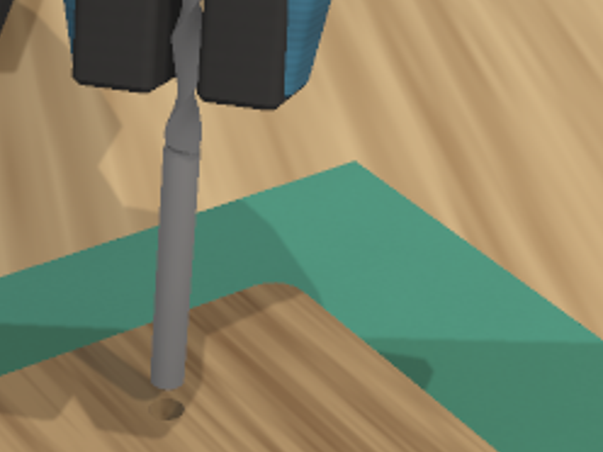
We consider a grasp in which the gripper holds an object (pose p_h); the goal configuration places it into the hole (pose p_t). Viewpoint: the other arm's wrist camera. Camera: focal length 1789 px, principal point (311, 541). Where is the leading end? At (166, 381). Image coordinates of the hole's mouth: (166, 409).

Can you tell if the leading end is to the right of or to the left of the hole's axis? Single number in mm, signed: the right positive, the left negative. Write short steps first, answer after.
Leading end at (166, 381), hole at (166, 409)
Gap along the axis ≈ 2.9 mm
Pushed straight in, it lands at (167, 406)
Its miss has a component of 1.3 px to the right
Scale that way ≈ 10.57 px/mm
Offset = 1.3 / 10.57 = 0.1 mm
Answer: 0.1
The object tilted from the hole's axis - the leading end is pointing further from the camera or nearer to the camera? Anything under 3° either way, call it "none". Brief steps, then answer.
Leading end at (166, 381)
30 mm back along its center line: (185, 94)
If it were straight, that would be at (160, 89)
The difference has a component of 4.5 px nearer to the camera
At about 5.74 px/mm, that's 4.5 / 5.74 = 0.8 mm
Its upper end leans asin(0.8 / 30) = 2° that way, so its leading end points further from the camera
Answer: none
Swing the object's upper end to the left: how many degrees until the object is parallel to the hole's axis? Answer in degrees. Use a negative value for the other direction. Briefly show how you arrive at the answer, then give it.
Leading end at (166, 381)
30 mm back along its center line: (185, 94)
If it were straight, that would be at (160, 89)
The difference has a component of 25.3 px to the right
At about 12.13 px/mm, that's 25.3 / 12.13 = 2.1 mm
Its upper end leans asin(2.1 / 30) = 4° that way, so its leading end points to the left
Answer: 4
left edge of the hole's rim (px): (148, 409)
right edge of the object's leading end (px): (183, 382)
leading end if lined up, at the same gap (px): (165, 384)
